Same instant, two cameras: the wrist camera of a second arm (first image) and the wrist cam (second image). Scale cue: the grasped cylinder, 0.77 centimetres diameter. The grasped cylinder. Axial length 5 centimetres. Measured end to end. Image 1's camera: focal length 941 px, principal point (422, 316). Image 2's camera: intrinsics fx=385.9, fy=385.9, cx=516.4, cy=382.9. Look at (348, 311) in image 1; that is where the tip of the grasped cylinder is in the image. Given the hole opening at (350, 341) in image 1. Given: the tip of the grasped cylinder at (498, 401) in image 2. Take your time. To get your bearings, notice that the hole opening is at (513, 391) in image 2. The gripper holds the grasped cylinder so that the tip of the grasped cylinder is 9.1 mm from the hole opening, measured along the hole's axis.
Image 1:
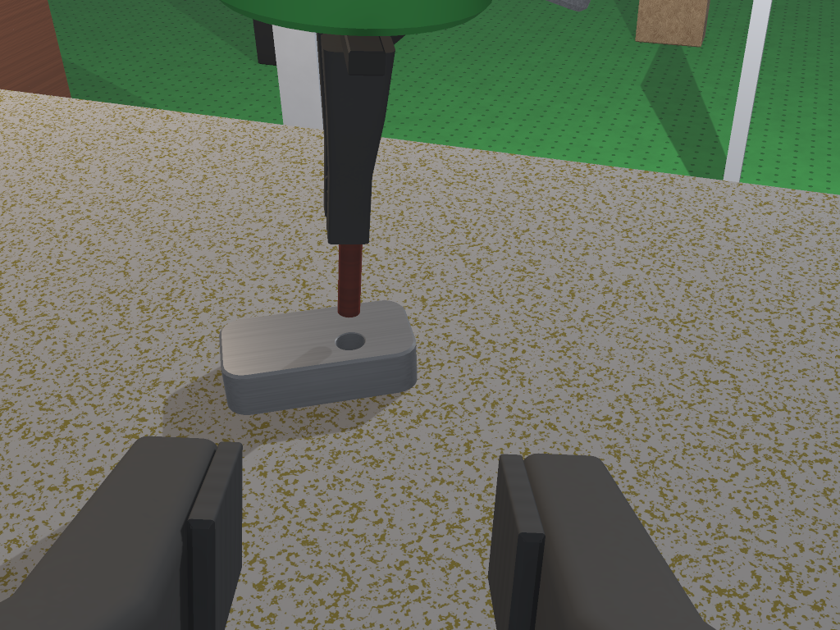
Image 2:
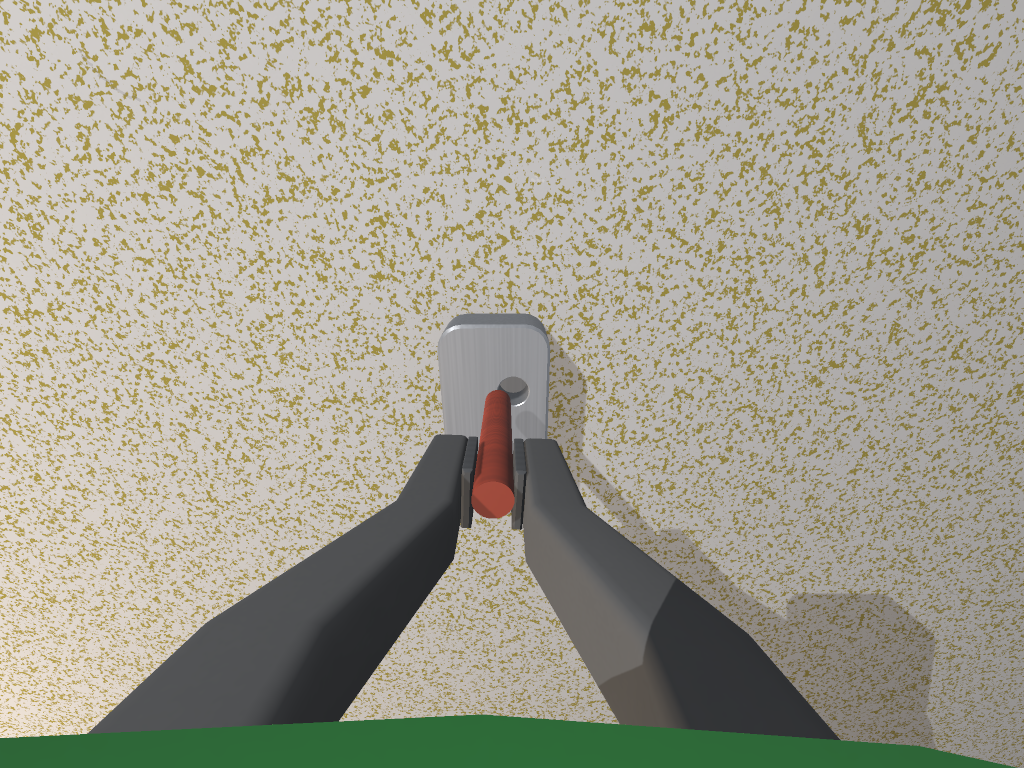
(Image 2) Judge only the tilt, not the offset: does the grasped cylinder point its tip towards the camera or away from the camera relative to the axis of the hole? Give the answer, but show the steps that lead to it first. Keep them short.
Tip at (498, 401)
50 mm back along its center line: (493, 499)
If it were straight, that would be at (489, 519)
The difference has a component of 19.9 px towards the camera
At about 4.39 px/mm, that's 19.9 / 4.39 = 4.5 mm
Its tail end leans asin(4.5 / 50) = 5° that way, so its tip points away from the camera
Final answer: away

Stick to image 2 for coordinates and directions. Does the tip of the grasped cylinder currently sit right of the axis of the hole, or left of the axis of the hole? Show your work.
Tip at (498, 401), hole at (513, 391)
Gap along the axis ≈ 9.1 mm
Pushed straight in, it lands at (498, 389)
Its miss has a component of 14.6 px left
Scale that way ≈ 3.08 px/mm
Offset = 14.6 / 3.08 = 4.7 mm
Final answer: left

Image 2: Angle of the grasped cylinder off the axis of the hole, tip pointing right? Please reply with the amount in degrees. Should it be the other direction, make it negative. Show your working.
Tip at (498, 401)
50 mm back along its center line: (493, 499)
If it were straight, that would be at (489, 519)
The difference has a component of 3.2 px right
At about 5.53 px/mm, that's 3.2 / 5.53 = 0.6 mm
Its tail end leans asin(0.6 / 50) = 1° that way, so its tip points left
Final answer: -1
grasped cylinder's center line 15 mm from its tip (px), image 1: (349, 273)
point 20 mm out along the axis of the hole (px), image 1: (346, 291)
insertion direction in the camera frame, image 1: [0.02, 0.83, 0.56]
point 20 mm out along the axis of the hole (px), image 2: (513, 421)
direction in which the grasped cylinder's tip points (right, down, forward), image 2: [-0.03, -0.30, 0.95]
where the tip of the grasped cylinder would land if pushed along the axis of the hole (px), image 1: (350, 333)
